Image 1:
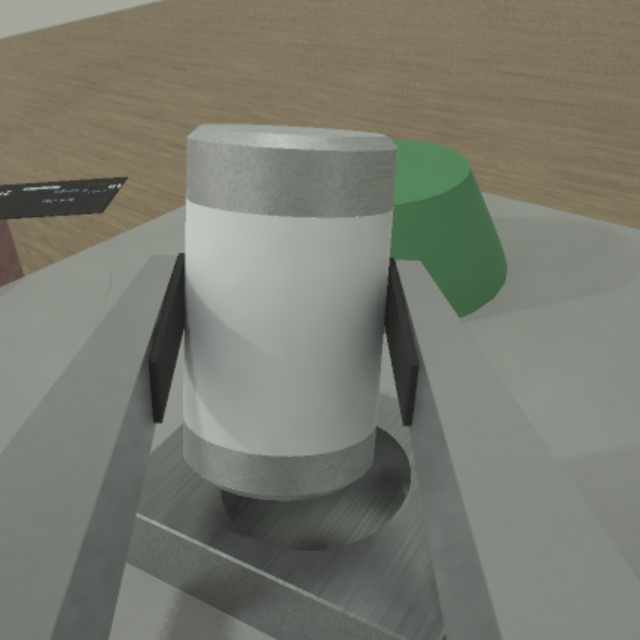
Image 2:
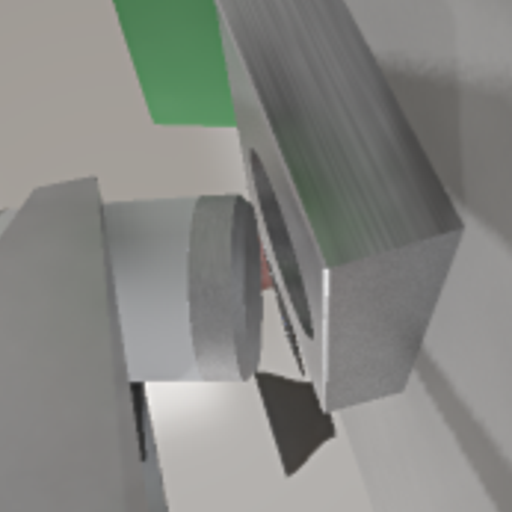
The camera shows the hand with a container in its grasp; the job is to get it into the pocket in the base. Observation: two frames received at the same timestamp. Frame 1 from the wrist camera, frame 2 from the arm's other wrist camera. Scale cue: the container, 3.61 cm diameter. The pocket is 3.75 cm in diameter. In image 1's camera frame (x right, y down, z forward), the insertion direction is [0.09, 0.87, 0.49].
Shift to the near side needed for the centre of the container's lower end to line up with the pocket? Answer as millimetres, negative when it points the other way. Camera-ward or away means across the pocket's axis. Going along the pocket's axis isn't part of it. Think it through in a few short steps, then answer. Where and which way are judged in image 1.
Image 1: leading end at (278, 457), pocket at (315, 475)
Image 2: leading end at (254, 287), pocket at (280, 244)
Let g be the gap along the axis, d the offset away from image 1's camera, and s the offset to the right in image 1
s ≈ -6.6 mm
In image 1 it looks 4.2 mm out along the axis: 0.73 g + 0.68 d + 0.02 s = 4.2
In image 2 it looks 7.0 mm out along the axis: 1.0 g + 0.09 d - 0.04 s = 7.0
Solving: g = 6.8 mm, d = -1.0 mm
Final answer: -1.0
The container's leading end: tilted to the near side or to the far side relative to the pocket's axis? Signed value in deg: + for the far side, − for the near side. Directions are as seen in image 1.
-15
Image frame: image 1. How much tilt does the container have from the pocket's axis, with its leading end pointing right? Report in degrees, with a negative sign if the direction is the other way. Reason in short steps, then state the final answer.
Leading end at (278, 457)
50 mm back along its center line: (290, 196)
If it were straight, that would be at (241, 219)
The difference has a component of 52.4 px right
At about 5.98 px/mm, that's 52.4 / 5.98 = 8.8 mm
Its back end leans asin(8.8 / 50) = 10° that way, so its leading end points left
Final answer: -10
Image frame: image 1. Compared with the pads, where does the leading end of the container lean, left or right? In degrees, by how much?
left, 1°
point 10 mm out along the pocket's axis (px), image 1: (310, 436)
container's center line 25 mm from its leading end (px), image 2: (129, 290)
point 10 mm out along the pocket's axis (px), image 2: (228, 260)
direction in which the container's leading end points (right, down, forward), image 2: [0.96, -0.03, -0.29]
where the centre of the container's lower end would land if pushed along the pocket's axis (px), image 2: (289, 277)
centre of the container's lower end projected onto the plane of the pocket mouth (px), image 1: (282, 484)
